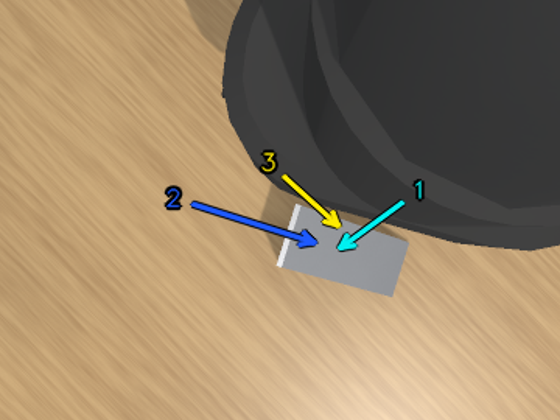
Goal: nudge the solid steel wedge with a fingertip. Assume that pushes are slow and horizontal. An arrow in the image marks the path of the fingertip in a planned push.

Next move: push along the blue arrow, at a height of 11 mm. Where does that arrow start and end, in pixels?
From (193, 204) to (313, 242)

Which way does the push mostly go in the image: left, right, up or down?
right

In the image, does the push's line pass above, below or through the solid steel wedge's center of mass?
Through it

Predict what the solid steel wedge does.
It slides along with almost no turn.
